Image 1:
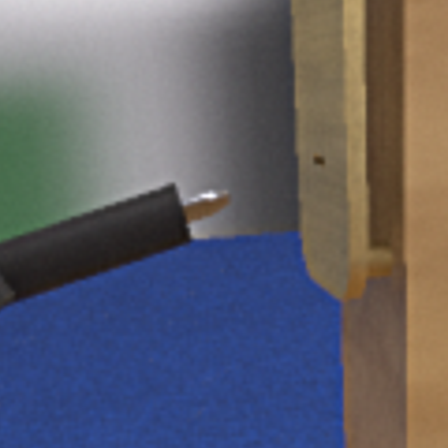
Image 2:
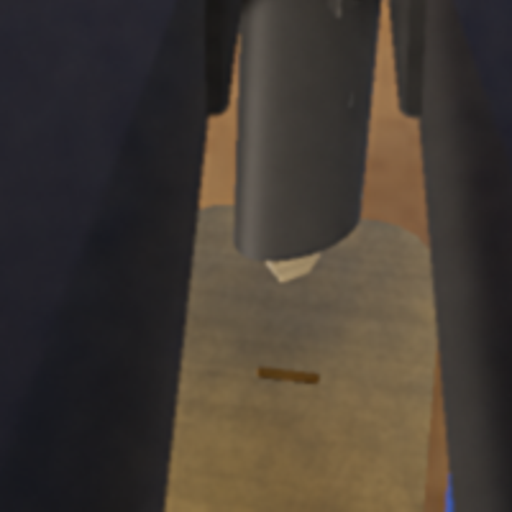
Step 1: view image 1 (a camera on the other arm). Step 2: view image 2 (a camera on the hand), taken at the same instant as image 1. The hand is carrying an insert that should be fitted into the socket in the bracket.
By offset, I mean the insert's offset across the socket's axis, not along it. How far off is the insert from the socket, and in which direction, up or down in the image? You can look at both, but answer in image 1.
4.2 mm down
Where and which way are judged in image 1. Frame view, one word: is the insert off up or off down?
down
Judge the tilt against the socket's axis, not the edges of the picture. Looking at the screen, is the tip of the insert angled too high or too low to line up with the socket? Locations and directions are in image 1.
Too high
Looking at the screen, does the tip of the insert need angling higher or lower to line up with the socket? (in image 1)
Lower
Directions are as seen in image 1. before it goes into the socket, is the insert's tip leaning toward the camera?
yes
